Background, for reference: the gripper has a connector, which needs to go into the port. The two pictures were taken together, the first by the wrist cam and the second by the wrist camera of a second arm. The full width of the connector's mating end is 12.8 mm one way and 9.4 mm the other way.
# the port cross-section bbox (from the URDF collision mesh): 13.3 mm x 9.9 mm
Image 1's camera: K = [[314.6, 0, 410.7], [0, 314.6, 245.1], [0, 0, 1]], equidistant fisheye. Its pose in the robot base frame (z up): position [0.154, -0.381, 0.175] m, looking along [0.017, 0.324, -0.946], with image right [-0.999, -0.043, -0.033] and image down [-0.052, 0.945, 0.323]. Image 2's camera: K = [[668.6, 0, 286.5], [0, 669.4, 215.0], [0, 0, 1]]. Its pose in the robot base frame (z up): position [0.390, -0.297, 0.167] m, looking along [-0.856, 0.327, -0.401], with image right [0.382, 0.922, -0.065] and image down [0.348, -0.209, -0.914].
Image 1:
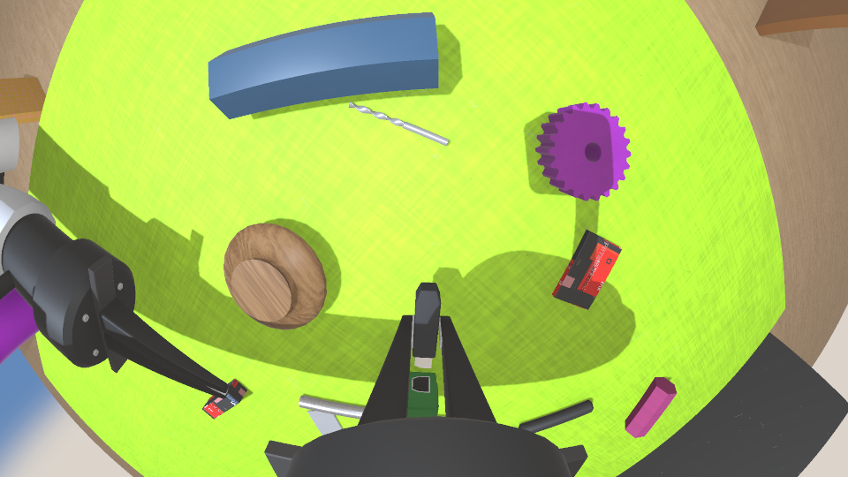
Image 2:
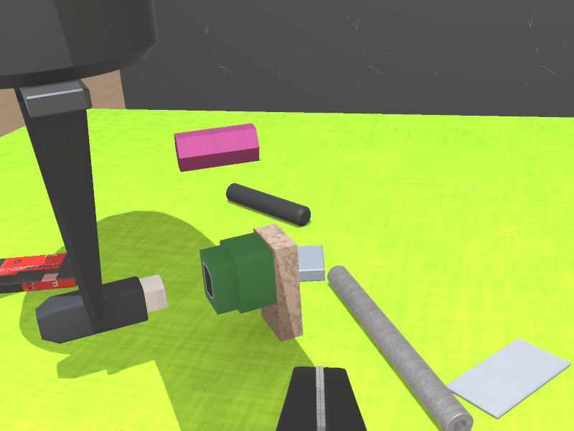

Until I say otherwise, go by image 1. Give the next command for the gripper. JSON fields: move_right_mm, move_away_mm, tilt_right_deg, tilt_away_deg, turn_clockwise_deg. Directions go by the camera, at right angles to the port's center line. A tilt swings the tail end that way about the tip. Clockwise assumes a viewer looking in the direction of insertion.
{"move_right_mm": 0.0, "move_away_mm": 0.2, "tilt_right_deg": 0, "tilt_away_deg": 0, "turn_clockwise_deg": 0}
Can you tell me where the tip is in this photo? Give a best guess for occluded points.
(422, 361)
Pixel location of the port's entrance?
(420, 384)
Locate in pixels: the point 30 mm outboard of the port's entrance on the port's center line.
(424, 346)
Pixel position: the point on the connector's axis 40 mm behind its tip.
(427, 302)
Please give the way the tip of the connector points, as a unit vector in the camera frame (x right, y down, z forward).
[-0.04, 0.95, 0.32]
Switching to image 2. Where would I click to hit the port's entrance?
(208, 281)
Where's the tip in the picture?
(163, 292)
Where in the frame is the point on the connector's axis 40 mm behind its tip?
(63, 317)
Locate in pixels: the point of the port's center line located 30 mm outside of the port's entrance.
(137, 299)
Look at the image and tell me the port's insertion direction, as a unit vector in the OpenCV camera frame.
[0.92, -0.21, 0.33]
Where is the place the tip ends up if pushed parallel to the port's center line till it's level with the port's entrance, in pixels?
(208, 281)
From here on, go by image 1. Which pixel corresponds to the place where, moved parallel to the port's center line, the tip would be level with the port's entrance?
(420, 384)
